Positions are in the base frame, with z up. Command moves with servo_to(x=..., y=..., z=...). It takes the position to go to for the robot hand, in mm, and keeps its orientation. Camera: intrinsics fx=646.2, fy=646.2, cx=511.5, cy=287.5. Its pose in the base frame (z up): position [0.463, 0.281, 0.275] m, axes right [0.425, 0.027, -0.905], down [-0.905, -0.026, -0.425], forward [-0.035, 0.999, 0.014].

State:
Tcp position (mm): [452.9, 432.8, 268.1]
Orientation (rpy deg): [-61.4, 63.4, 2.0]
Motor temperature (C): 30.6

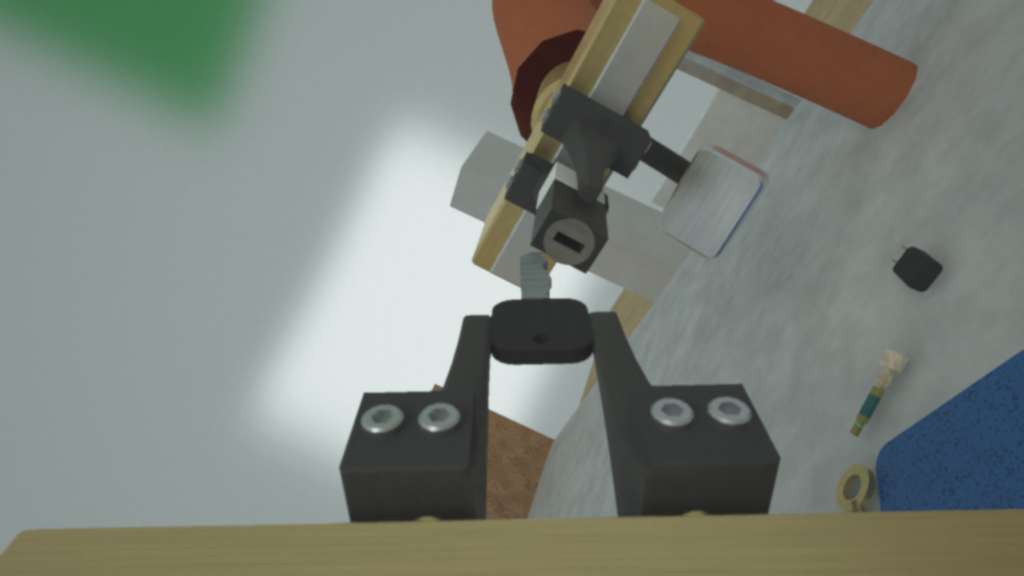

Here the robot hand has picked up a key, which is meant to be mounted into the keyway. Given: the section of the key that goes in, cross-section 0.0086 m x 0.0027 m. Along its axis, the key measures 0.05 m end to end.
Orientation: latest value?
[-61.4, 63.4, 2.0]

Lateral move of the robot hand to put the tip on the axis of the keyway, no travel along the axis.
servo_to(x=458.3, y=431.3, z=260.3)
